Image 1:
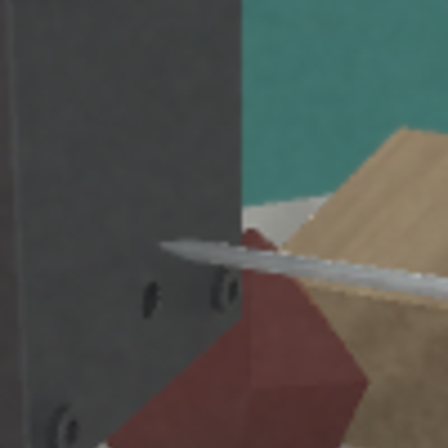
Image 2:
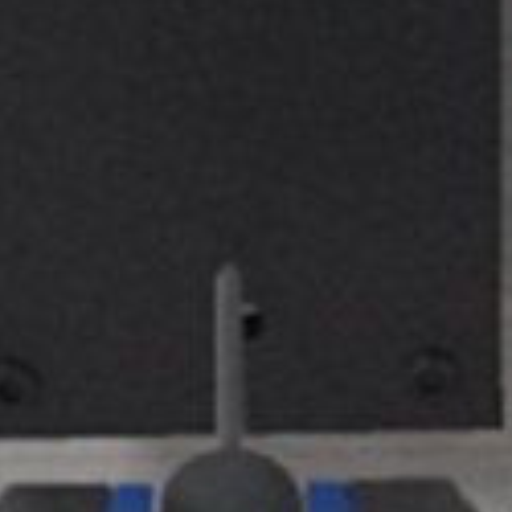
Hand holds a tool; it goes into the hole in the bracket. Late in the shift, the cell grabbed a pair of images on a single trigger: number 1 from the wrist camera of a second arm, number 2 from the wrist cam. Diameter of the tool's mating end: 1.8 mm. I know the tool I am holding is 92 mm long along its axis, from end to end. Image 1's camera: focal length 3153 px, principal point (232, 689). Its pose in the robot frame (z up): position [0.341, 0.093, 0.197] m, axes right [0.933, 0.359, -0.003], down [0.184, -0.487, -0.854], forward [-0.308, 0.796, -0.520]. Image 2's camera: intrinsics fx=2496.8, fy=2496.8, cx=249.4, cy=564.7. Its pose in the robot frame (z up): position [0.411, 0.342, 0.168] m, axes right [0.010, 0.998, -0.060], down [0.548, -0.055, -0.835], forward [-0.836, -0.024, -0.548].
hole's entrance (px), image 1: (151, 300)
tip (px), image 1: (158, 245)
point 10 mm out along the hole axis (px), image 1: (250, 319)
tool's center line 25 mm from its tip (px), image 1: (422, 285)
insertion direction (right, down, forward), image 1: [-0.91, -0.22, 0.36]
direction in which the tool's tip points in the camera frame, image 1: [-0.93, -0.18, 0.31]
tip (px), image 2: (229, 262)
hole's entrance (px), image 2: (241, 323)
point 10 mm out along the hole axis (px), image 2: (232, 387)
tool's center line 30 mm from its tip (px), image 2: (230, 465)
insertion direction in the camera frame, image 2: [0.06, -0.55, 0.83]
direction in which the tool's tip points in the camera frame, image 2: [-0.01, -0.55, 0.84]
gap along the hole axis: 0.1 cm
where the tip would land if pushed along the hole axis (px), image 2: (230, 255)
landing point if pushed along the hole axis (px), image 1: (147, 242)
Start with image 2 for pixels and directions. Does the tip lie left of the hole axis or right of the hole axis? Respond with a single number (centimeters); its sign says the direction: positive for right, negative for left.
-0.2
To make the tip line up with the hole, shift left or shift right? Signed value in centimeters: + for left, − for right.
-0.2
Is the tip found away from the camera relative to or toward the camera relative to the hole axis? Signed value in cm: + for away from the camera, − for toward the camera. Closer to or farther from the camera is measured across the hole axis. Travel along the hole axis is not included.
-0.6
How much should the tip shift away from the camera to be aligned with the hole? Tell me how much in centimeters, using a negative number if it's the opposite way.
0.6
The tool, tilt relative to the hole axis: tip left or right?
left
